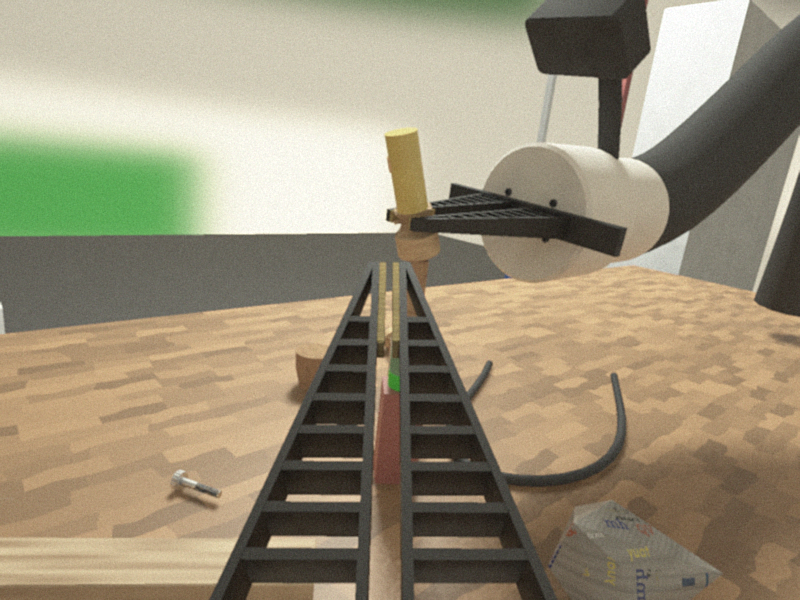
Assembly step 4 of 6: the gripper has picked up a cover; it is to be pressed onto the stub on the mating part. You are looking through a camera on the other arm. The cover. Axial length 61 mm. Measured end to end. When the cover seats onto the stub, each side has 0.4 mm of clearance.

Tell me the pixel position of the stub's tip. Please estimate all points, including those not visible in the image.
(418, 259)
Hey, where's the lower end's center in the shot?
(419, 252)
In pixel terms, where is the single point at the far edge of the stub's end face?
(418, 258)
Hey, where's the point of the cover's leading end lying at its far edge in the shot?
(419, 244)
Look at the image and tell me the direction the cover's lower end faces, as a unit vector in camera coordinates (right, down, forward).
[0.16, 0.87, 0.48]
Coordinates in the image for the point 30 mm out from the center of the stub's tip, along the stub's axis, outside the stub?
(425, 201)
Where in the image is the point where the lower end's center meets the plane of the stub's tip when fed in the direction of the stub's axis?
(418, 259)
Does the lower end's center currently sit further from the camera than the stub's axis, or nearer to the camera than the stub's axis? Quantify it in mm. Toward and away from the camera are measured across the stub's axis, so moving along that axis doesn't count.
Can't tell exactly from this view: probably between 4 mm nearer and 9 mm further. A closer look or another angle would help.
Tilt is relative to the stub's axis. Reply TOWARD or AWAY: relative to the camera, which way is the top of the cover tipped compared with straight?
TOWARD
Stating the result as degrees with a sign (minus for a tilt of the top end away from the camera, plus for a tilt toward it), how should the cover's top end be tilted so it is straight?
-15°
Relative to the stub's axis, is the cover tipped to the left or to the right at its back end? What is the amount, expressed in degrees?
14° left
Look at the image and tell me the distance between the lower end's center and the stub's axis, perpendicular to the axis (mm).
0
